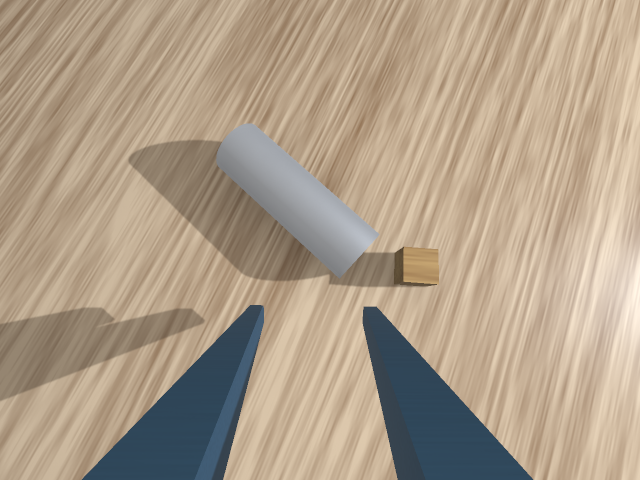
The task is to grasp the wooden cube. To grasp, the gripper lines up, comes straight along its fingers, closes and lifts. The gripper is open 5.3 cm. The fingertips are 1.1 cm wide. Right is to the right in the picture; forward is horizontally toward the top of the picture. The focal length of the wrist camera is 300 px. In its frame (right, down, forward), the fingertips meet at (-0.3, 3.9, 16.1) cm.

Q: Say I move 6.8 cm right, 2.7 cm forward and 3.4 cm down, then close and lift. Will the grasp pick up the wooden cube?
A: Yes

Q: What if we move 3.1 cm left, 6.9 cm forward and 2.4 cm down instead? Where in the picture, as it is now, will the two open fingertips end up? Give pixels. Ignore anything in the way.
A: (226, 205) and (306, 206)

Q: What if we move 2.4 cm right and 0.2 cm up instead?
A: (309, 312) and (409, 313)

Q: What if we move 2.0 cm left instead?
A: (225, 312) and (325, 313)
